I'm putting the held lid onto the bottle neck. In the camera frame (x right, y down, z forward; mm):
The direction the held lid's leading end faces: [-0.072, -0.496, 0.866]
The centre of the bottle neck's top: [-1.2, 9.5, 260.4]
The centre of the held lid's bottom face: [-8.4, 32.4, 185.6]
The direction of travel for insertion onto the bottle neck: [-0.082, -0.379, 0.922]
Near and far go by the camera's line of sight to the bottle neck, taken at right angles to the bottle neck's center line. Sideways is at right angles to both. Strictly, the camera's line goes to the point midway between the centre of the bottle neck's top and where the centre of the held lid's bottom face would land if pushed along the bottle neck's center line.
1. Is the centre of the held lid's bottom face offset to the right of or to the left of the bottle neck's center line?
Left

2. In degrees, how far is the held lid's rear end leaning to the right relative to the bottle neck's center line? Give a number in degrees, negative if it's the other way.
-1

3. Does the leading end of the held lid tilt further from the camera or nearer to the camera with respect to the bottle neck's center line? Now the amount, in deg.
7 degrees nearer

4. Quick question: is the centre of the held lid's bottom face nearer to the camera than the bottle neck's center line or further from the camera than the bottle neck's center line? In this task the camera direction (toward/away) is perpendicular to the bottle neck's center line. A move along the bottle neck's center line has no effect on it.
Nearer
